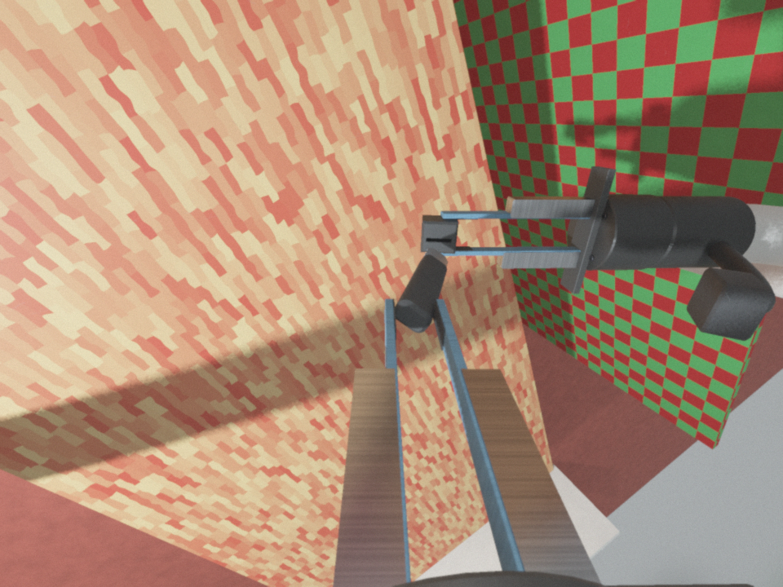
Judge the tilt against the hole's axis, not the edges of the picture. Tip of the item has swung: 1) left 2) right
2
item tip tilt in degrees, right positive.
9
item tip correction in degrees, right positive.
-9
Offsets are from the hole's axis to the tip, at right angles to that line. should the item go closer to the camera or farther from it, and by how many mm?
closer to the camera, 5 mm
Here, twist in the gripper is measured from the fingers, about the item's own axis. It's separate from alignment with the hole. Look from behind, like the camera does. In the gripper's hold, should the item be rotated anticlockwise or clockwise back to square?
It should be rotated anticlockwise by 31 degrees.
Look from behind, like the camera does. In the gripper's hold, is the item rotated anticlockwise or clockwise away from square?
It's rotated clockwise by 31 degrees.
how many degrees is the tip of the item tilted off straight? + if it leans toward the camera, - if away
-4°
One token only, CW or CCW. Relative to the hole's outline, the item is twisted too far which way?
CW
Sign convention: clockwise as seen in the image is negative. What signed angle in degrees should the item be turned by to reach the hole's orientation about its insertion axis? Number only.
31
